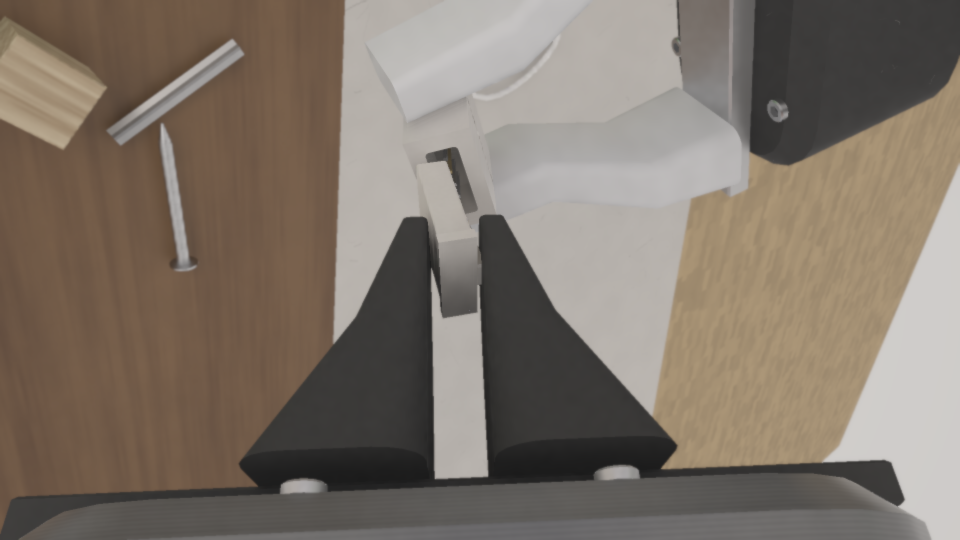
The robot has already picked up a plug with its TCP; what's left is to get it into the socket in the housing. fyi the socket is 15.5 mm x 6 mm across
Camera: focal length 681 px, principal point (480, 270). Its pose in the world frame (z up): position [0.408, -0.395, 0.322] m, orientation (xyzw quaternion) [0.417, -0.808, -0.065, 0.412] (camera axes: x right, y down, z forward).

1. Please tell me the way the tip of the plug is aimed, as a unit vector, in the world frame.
[-0.04, -0.43, -0.90]
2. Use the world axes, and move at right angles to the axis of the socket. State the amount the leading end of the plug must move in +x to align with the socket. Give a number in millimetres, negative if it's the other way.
0
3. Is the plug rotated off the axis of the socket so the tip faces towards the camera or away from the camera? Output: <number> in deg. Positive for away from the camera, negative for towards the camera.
2.6
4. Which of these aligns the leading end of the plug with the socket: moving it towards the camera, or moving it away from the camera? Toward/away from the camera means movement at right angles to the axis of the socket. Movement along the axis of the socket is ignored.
towards
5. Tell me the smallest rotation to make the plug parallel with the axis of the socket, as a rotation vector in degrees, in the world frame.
[-10, 1, 0]
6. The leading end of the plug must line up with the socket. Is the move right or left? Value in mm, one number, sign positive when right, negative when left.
4
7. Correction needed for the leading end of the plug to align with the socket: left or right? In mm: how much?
right, 4 mm
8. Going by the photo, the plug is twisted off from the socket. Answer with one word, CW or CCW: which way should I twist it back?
CCW
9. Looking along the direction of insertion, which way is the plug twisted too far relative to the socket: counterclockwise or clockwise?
clockwise
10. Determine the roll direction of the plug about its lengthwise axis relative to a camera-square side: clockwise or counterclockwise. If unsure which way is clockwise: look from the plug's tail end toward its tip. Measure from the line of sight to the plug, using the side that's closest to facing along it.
clockwise
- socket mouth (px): (452, 183)
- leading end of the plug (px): (433, 196)
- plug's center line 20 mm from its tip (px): (455, 267)
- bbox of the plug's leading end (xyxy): [415, 159, 449, 230]
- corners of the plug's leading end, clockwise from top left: (415, 163), (446, 159), (449, 226), (420, 230)
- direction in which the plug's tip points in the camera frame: [-0.23, -0.66, 0.72]
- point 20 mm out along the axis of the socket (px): (457, 258)
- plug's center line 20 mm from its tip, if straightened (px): (435, 273)
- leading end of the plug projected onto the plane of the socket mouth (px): (432, 190)
